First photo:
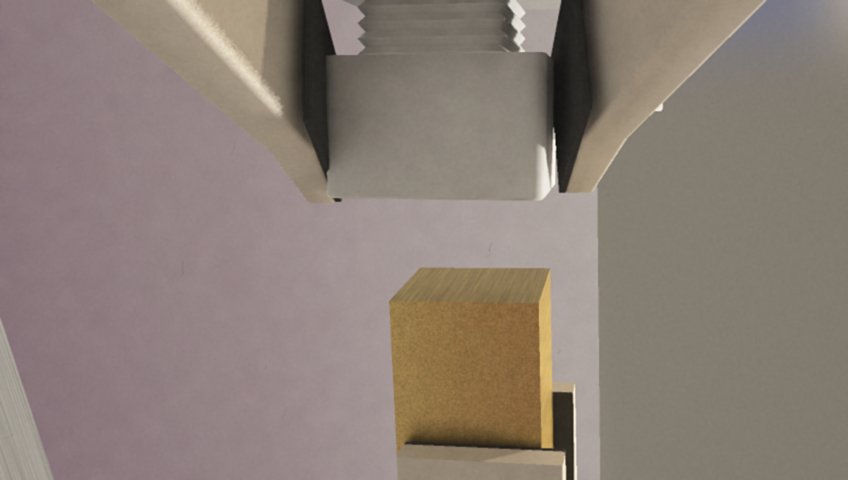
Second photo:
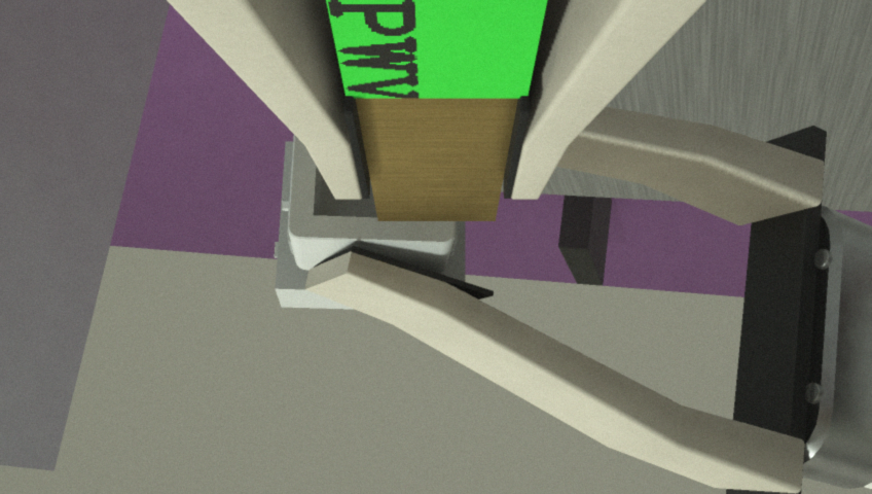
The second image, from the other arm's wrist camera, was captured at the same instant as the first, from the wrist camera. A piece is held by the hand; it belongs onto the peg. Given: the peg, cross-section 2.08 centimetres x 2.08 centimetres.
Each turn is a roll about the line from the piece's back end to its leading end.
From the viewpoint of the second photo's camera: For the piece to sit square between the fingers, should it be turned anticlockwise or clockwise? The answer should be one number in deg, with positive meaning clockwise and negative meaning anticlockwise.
9.6
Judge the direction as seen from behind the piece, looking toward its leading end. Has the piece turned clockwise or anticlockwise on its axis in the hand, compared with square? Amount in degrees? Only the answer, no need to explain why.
Clockwise, 9.6°
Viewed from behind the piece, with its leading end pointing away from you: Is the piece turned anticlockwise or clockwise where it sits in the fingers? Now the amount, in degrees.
Clockwise, 9.6°
